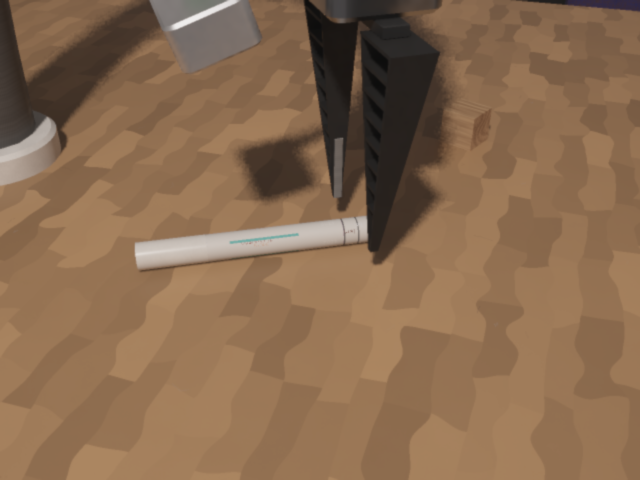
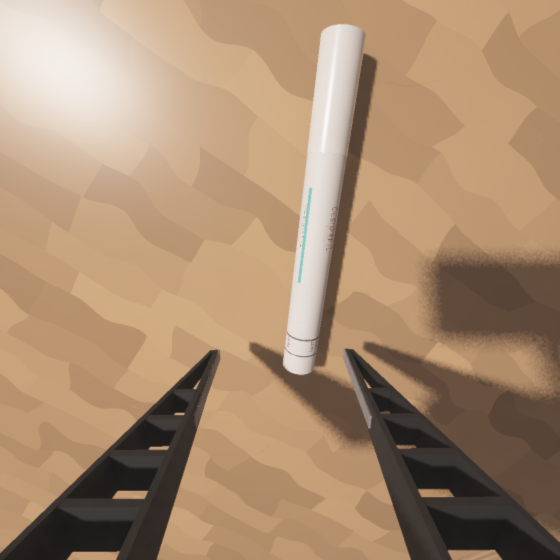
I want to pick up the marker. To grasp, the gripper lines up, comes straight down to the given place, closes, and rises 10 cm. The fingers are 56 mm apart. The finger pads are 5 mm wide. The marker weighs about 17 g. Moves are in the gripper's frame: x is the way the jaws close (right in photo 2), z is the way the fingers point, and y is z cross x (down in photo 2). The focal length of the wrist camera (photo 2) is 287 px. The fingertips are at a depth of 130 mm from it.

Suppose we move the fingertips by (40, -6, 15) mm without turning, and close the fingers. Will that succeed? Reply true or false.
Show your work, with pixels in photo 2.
Open fingertips: (306, 326) and (419, 326)
Their height above the table: 7 mm
Way in: a finger hits the marker at (305, 331).
Answer: false
